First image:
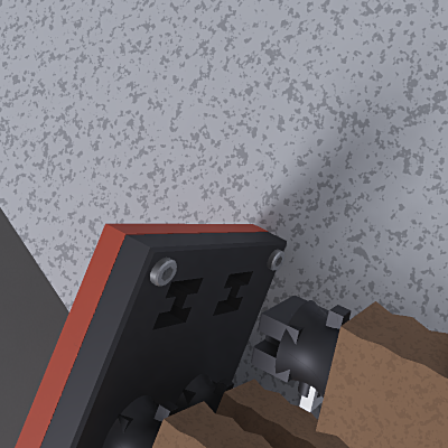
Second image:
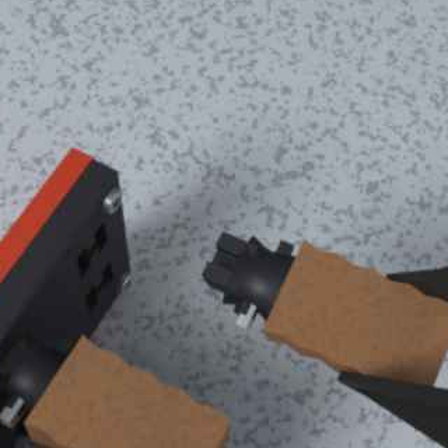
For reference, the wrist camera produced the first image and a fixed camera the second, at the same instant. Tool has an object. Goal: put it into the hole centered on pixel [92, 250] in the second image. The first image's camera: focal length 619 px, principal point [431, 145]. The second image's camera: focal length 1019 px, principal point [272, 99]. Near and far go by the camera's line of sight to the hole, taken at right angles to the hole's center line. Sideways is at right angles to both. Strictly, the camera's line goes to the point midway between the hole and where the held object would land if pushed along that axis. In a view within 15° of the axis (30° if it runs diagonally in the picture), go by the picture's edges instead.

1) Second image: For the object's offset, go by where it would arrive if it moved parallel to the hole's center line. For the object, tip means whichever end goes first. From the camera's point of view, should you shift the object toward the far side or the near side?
The far side
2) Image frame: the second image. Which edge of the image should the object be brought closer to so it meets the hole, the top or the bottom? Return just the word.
bottom
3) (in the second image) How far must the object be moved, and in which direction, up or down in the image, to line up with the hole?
12.0 mm down
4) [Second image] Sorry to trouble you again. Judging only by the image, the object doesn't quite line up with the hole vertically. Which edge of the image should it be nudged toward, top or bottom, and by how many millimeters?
Bottom, 12.0 mm
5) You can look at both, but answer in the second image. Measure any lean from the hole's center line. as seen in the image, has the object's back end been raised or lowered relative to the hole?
it's been raised.
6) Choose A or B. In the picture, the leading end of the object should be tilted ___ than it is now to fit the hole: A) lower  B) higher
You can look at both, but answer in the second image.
B
